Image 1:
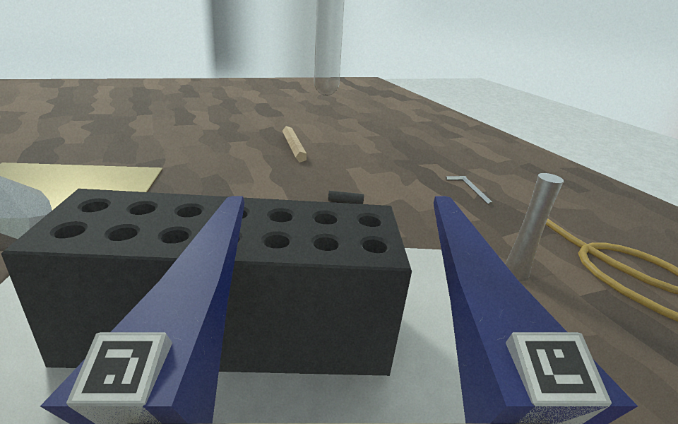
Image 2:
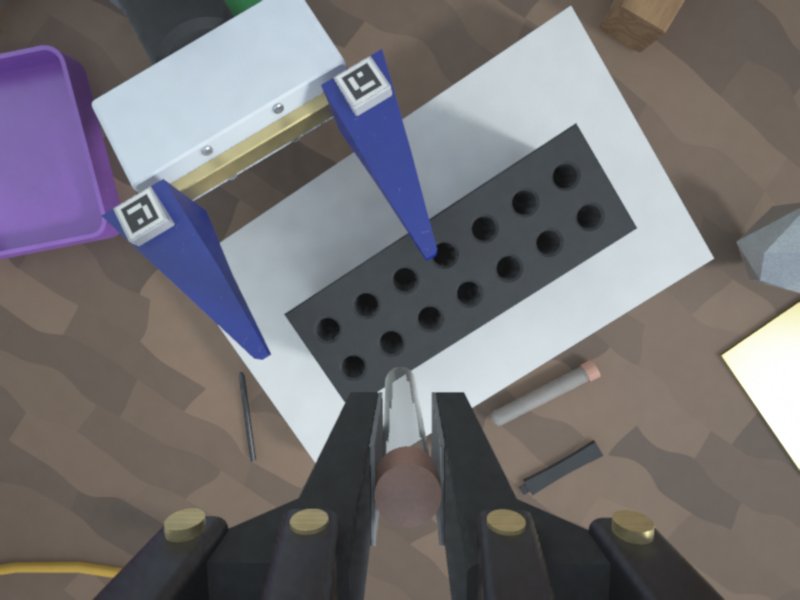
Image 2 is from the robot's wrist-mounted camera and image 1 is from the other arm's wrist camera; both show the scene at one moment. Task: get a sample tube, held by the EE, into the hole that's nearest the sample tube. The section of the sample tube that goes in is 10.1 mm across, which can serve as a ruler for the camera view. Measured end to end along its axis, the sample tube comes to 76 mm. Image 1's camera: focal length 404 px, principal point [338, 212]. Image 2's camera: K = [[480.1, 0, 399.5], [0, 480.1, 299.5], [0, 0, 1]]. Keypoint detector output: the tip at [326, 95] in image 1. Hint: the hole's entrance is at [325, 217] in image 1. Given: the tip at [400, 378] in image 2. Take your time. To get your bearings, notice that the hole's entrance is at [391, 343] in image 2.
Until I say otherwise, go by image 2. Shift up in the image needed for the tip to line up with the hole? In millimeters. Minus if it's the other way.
0
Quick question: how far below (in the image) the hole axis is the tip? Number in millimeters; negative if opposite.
0
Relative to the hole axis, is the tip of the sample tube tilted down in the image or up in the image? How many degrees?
Down, 0.5 degrees
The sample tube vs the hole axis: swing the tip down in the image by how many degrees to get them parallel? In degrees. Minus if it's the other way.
-0.5
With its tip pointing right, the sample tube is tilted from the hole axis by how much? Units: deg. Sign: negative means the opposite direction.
-1.1
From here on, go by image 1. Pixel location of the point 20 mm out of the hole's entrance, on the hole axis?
[328, 177]
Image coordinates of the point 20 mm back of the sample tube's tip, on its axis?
[328, 41]
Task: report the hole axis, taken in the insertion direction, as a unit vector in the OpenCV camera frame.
[-0.08, 0.87, 0.49]
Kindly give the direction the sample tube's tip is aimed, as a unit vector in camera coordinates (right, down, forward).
[-0.06, 0.87, 0.48]
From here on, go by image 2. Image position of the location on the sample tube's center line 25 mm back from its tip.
[402, 402]
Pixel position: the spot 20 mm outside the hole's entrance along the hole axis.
[390, 353]
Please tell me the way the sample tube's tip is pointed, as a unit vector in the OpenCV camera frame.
[-0.02, -0.12, 0.99]
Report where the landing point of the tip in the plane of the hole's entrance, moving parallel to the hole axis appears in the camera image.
[400, 342]
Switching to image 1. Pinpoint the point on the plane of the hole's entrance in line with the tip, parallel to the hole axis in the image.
[318, 214]
